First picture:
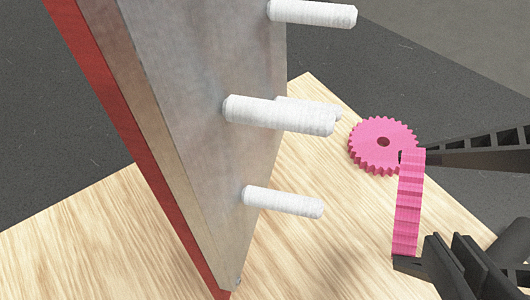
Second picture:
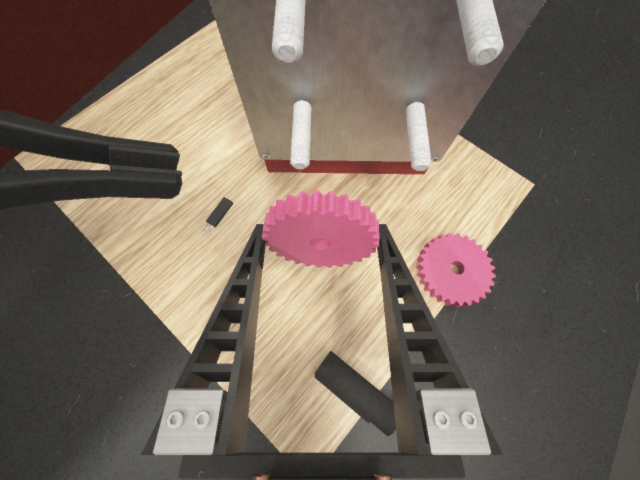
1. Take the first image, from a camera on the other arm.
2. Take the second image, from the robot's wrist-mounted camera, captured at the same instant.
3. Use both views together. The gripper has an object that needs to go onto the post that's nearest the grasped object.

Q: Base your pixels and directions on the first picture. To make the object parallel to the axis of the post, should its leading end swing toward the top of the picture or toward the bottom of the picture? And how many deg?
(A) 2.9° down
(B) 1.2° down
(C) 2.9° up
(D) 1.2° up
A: C
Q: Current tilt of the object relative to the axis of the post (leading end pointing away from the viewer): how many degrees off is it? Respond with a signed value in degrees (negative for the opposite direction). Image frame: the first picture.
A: 9.8
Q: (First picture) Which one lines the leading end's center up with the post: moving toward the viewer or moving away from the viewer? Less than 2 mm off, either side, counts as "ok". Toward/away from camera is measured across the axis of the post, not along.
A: Toward
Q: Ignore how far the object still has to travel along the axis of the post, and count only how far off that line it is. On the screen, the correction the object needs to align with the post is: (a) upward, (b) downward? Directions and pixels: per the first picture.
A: (b) downward
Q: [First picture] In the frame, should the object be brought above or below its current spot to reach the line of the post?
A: Below
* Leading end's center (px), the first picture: [397, 202]
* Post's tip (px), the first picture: [323, 210]
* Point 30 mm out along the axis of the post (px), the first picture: [386, 223]
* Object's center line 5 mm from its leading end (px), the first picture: [408, 203]
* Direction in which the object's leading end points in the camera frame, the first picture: [-0.93, -0.10, 0.35]
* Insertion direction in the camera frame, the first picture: [-0.97, -0.17, 0.20]
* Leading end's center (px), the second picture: [321, 225]
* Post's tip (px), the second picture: [299, 166]
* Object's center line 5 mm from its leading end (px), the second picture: [321, 234]
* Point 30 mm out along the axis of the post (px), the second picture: [297, 218]
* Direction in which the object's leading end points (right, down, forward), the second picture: [0.06, -0.87, 0.49]
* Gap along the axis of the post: 33.9 mm
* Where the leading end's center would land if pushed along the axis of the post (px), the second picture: [322, 165]
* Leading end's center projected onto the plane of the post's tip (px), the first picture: [327, 188]
